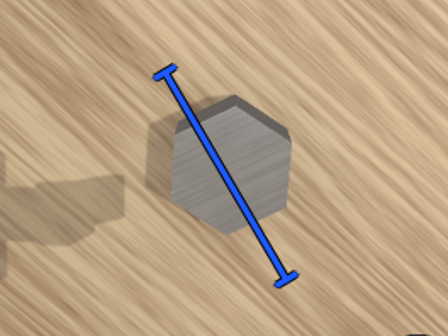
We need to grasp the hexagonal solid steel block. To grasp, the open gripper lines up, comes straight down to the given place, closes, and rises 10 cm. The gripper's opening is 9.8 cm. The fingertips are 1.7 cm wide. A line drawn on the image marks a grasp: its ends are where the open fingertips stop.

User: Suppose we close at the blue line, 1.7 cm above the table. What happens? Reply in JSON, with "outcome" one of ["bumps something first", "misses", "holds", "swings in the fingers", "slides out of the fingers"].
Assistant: {"outcome": "holds"}
